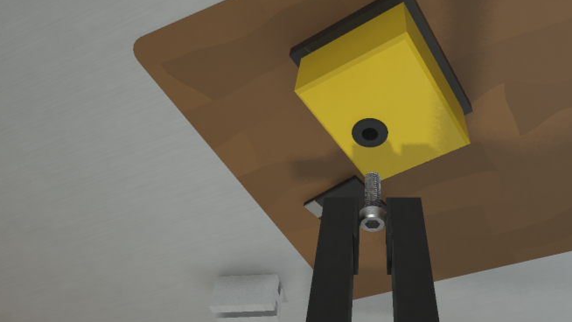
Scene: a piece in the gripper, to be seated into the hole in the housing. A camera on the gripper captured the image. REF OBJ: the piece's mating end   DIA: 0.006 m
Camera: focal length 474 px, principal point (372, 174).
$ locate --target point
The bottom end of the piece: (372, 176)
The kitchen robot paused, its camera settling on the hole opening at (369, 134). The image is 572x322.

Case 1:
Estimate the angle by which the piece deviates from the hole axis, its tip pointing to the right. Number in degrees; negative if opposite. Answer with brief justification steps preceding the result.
Tip at (372, 176)
20 mm back along its center line: (372, 220)
If it were straight, that would be at (372, 217)
The difference has a component of 0.1 px to the left
At about 2.94 px/mm, that's 0.1 / 2.94 = 0.0 mm
Its tail end leans asin(0.0 / 20) = 0° that way
Answer: 0
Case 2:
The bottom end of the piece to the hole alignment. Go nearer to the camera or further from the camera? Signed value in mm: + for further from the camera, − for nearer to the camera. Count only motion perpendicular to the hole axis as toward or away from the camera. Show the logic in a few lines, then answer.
Tip at (372, 176), hole at (369, 134)
Gap along the axis ≈ 35.6 mm
Pushed straight in, it lands at (372, 118)
Its miss has a component of 15.4 px nearer to the camera
Scale that way ≈ 1.85 px/mm
Offset = 15.4 / 1.85 = 8.3 mm
Answer: 8.3
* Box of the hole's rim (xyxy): [361, 127, 378, 140]
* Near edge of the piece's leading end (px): (372, 171)
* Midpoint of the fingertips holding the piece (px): (372, 216)
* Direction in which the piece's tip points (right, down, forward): [0.00, -0.73, 0.68]
